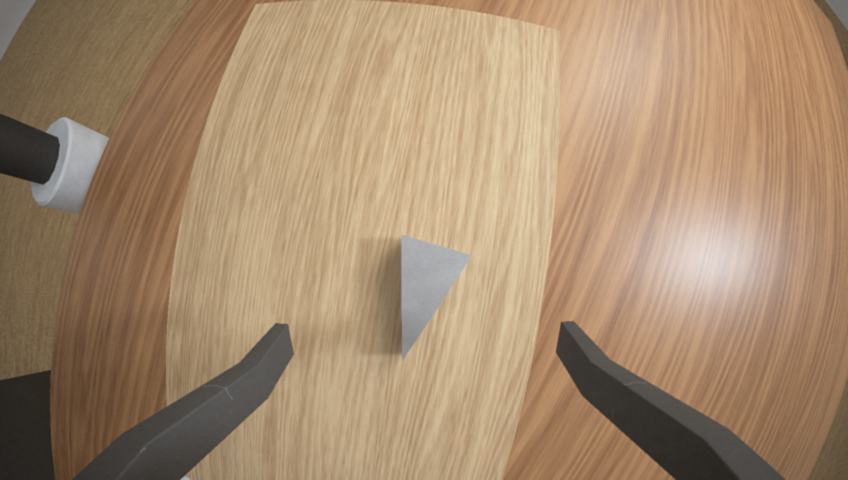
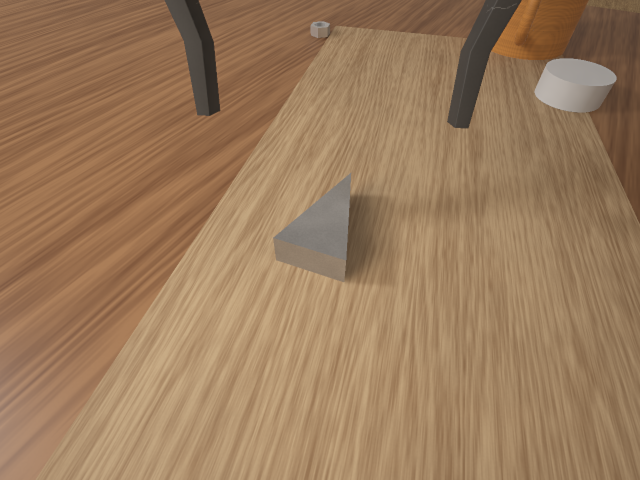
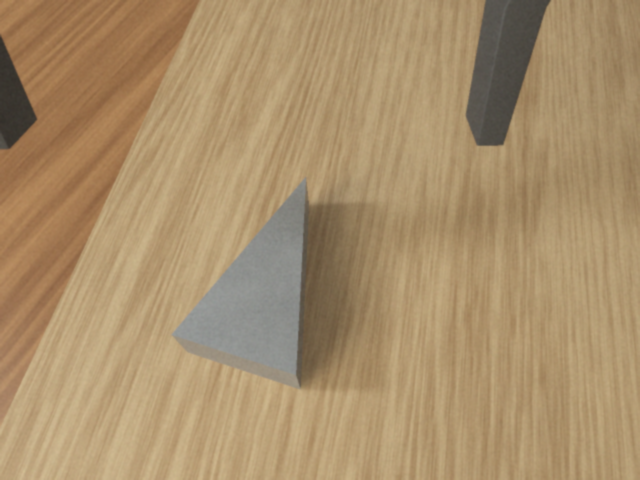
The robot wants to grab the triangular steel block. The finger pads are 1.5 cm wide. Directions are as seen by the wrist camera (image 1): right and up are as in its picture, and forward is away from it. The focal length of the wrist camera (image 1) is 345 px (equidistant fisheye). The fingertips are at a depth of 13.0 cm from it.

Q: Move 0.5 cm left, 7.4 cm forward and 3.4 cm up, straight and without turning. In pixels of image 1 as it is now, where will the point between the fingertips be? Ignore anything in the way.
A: (415, 249)

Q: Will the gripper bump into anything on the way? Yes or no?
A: Yes
